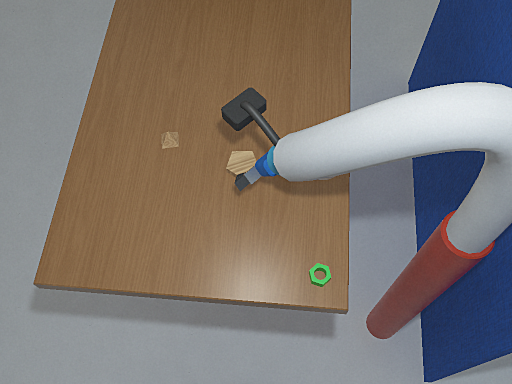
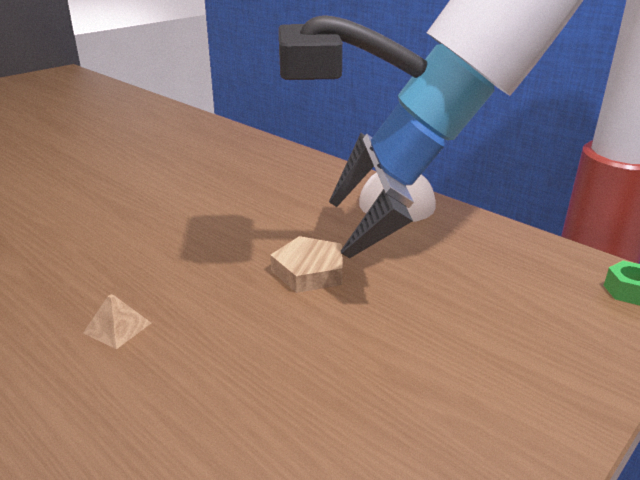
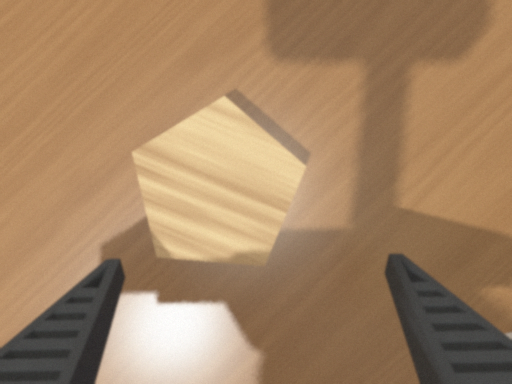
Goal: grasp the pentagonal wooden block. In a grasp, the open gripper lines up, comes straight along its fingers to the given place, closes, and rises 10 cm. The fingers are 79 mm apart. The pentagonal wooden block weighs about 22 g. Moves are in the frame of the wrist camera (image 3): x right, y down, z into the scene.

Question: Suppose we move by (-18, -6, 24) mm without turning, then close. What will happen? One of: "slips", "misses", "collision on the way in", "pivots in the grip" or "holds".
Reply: holds

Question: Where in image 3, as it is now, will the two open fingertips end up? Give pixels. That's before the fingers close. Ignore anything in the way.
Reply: (94, 237) and (315, 234)

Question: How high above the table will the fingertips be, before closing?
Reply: 8 mm
